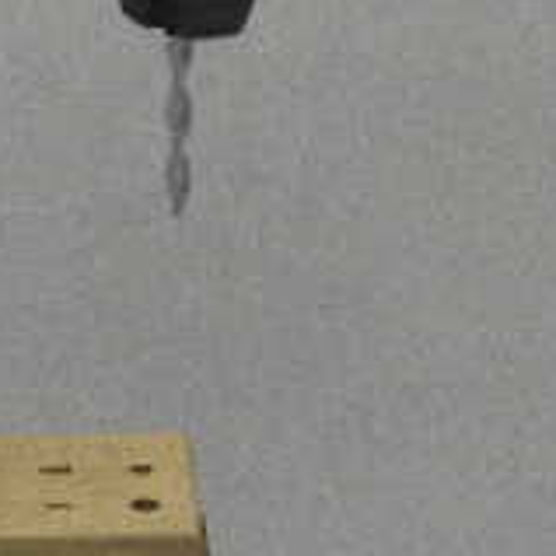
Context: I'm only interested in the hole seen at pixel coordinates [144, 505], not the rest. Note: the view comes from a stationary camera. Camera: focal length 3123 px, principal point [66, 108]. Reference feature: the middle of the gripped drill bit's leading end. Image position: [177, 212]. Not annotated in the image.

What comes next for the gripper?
Shift the gripped drill bit 4.0 mm left and 2.3 mm to the near side. Then slide it straight in.
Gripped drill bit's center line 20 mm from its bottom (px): [178, 68]
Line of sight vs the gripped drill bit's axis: 69.7 degrees
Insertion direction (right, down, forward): [0.00, 0.95, 0.32]
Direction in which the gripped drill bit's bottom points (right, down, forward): [0.00, 0.95, 0.32]
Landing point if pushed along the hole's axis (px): [174, 497]
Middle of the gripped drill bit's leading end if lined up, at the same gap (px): [146, 218]
